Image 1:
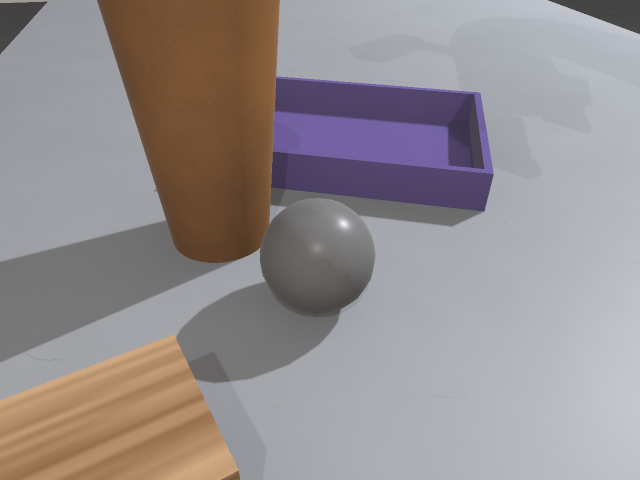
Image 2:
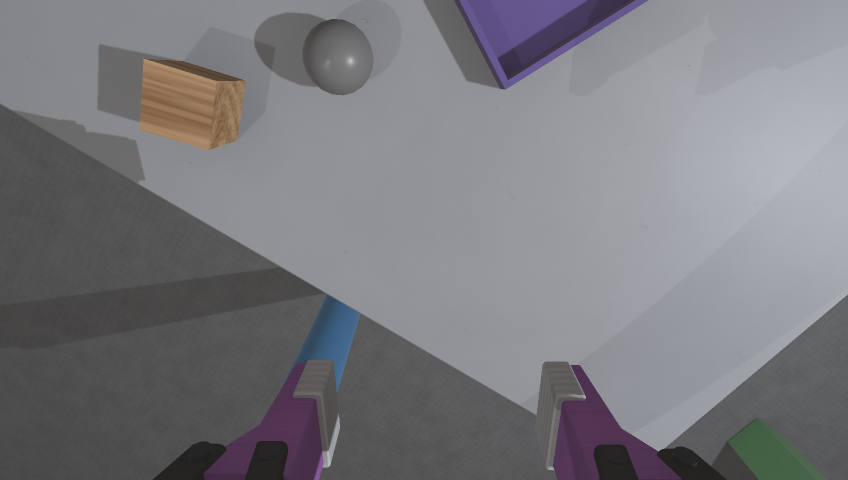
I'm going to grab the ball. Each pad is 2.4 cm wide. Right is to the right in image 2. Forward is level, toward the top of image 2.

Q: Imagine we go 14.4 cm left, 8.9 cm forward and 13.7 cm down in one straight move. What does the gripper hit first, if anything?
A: Nothing
